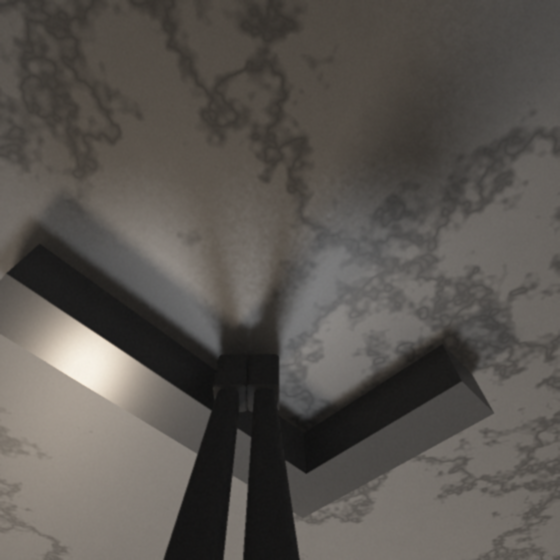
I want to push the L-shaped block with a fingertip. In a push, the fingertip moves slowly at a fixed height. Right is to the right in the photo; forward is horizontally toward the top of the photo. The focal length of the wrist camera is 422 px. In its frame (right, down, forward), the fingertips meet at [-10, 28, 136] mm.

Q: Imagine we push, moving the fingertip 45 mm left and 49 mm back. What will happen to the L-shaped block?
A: It slides, and turns counterclockwise by about 35° (seen from above).
